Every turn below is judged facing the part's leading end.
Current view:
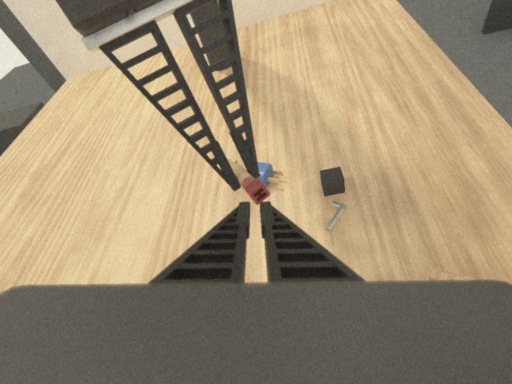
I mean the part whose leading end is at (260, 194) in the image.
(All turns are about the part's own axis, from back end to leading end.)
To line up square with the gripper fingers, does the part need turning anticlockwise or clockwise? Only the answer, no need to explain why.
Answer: Clockwise
